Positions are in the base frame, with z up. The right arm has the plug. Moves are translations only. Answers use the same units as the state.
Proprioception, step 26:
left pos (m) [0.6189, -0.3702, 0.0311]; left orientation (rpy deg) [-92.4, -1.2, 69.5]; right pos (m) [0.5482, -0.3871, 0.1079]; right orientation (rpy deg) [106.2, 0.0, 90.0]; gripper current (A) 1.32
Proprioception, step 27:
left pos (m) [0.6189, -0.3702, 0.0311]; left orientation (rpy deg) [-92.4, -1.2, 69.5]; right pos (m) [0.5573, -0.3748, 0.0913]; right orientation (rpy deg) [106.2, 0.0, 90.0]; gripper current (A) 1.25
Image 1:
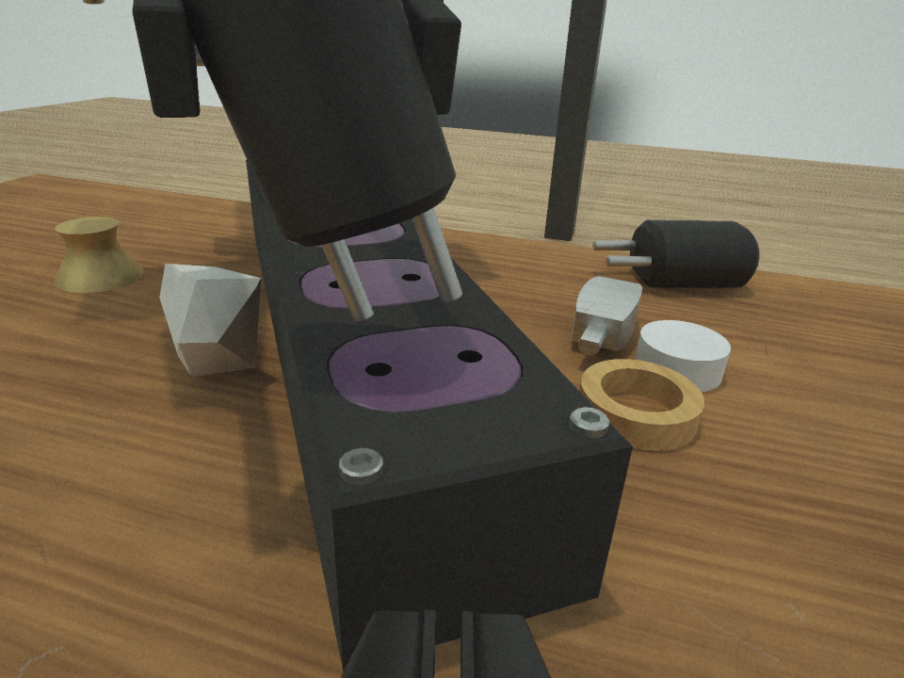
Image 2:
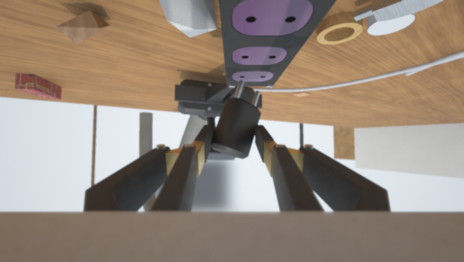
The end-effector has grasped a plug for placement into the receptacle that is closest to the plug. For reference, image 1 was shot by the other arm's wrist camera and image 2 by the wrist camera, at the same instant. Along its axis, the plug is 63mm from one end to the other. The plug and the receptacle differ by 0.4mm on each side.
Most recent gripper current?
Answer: 1.25 A

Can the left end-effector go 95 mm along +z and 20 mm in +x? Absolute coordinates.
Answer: [0.6389, -0.3702, 0.1261]
